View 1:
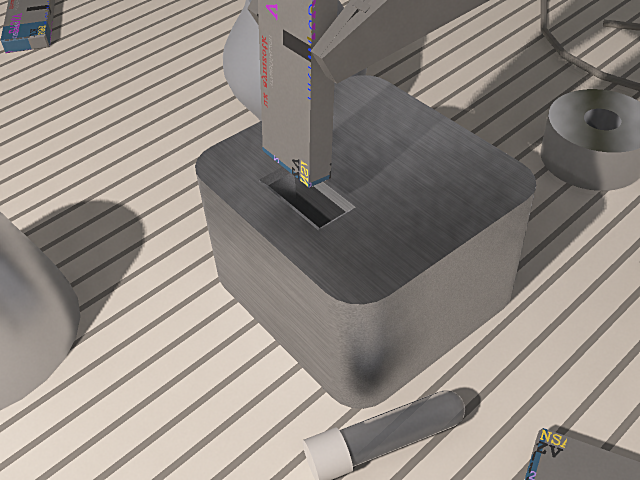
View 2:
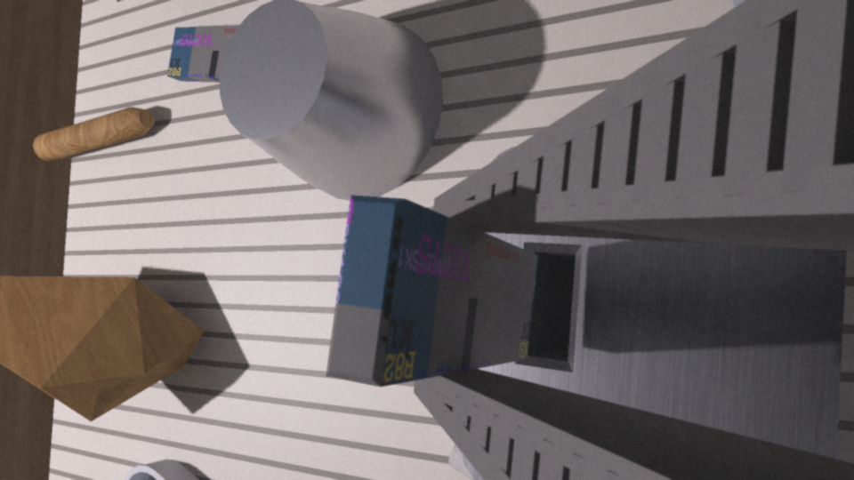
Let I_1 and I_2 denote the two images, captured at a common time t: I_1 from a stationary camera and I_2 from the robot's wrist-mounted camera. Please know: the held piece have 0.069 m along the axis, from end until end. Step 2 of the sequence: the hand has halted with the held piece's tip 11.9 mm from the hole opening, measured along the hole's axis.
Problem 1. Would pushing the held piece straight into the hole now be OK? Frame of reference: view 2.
Not yet. Tilt the held piece's rear end 7° further from the camera, pivoting on its tip. Shift the held piece 2.8 mm nearer to the camera. Then push it straight in.
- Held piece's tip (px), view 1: (296, 166)
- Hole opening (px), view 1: (305, 193)
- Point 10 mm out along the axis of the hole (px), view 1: (303, 167)
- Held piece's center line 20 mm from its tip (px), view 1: (296, 103)
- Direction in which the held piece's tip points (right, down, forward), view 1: [-0.02, 0.76, 0.64]
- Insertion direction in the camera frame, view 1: [0.04, 0.69, 0.72]
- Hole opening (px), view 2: (547, 305)
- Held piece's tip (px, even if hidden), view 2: (516, 304)
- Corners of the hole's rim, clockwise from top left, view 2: (531, 250), (572, 253), (565, 362), (523, 356)
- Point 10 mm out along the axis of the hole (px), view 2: (532, 305)
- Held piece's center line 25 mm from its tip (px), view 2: (479, 300)
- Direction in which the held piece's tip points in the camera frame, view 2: [0.39, 0.12, 0.92]
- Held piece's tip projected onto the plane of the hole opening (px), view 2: (536, 305)
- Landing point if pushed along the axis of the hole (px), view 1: (298, 198)
